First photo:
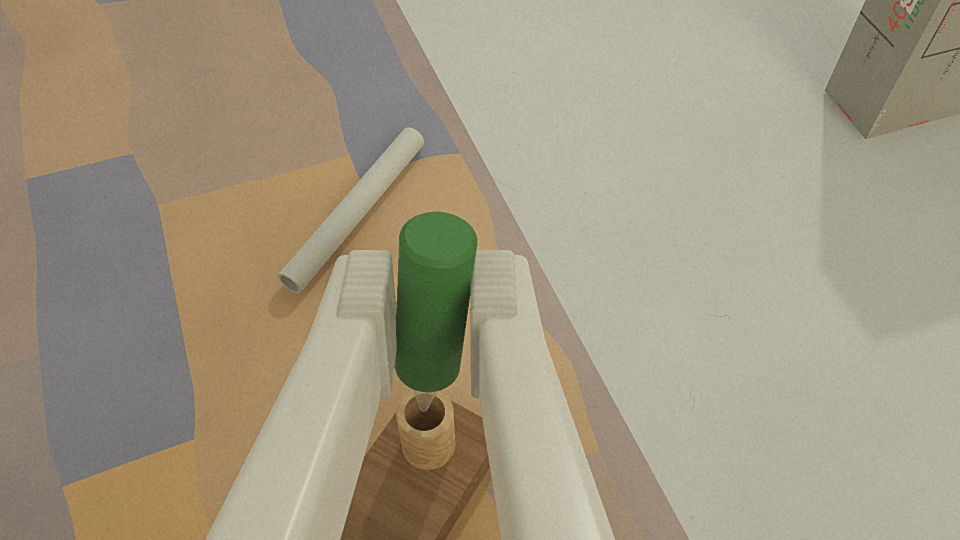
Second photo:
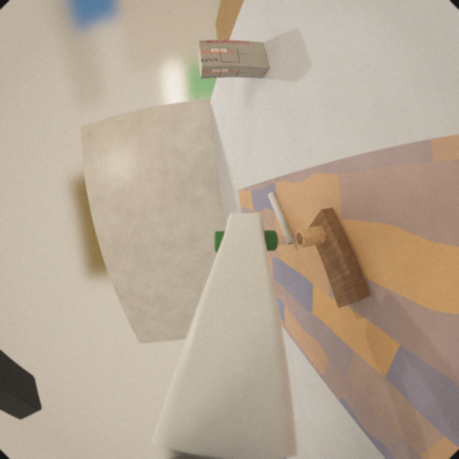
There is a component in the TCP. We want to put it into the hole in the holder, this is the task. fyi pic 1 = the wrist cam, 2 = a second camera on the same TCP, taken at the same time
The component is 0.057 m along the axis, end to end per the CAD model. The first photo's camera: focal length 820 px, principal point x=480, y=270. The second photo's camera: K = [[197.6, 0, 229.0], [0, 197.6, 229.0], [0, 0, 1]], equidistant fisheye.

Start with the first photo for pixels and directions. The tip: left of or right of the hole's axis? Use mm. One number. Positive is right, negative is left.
-0.1
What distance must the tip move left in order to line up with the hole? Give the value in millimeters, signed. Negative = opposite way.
-0.1
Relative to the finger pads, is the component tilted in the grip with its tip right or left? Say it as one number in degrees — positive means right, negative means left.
-5.6
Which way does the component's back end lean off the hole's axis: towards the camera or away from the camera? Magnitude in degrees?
away, 5.6°
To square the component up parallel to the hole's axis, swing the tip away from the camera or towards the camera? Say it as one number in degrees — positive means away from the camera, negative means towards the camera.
5.6
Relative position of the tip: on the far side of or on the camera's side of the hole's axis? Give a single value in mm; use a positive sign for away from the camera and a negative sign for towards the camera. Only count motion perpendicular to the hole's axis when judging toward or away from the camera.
-0.1
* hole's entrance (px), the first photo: x=424, y=412
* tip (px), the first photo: x=423, y=408
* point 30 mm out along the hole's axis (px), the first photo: x=416, y=346
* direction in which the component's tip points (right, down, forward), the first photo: [-0.10, 0.66, 0.74]
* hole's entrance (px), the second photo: x=299, y=238
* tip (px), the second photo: x=297, y=239
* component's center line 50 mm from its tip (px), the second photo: x=225, y=241
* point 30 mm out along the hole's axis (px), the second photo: x=259, y=246
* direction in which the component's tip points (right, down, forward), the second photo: [0.99, -0.02, 0.10]
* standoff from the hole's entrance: 2.1 mm
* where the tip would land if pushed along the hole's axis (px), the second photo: x=299, y=239
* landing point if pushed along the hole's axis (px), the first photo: x=424, y=412
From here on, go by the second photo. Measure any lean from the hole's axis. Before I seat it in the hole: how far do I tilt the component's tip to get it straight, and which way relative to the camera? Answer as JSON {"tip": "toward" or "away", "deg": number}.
{"tip": "away", "deg": 1.8}
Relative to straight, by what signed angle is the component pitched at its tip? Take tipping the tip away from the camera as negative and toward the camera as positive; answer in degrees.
+1.8°
